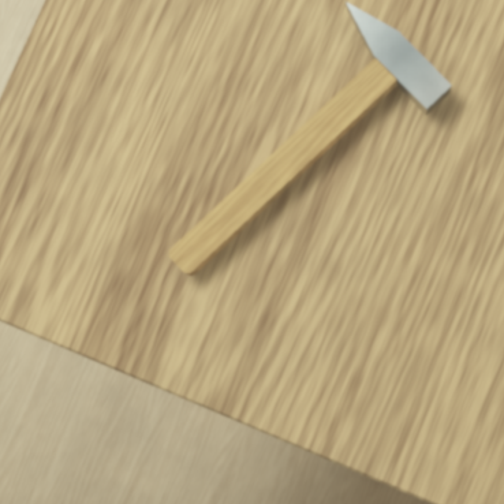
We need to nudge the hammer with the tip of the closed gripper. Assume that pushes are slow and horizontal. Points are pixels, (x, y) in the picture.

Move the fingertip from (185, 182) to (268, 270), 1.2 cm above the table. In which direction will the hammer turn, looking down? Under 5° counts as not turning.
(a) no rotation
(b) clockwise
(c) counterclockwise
c
